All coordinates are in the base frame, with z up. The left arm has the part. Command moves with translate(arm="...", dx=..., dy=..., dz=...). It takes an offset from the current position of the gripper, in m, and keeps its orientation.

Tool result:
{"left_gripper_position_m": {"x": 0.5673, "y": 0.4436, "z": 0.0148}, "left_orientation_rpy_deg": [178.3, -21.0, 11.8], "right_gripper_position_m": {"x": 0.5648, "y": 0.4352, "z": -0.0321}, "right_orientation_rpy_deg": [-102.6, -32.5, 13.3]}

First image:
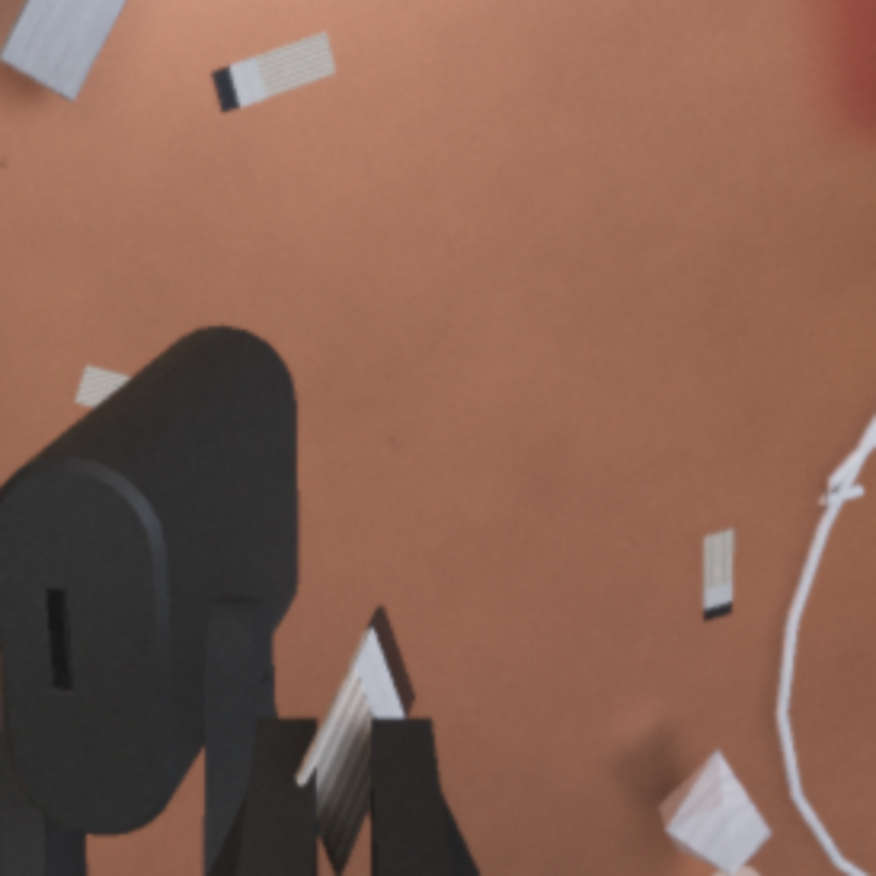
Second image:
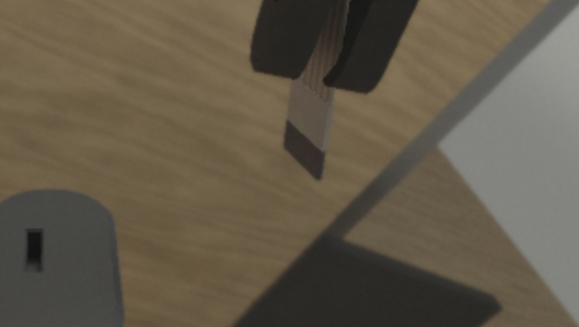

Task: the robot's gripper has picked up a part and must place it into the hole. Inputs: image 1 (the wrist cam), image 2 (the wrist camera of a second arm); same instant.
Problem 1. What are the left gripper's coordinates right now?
{"x": 0.5673, "y": 0.4436, "z": 0.0148}
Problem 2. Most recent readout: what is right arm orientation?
[-102.6, -32.5, 13.3]
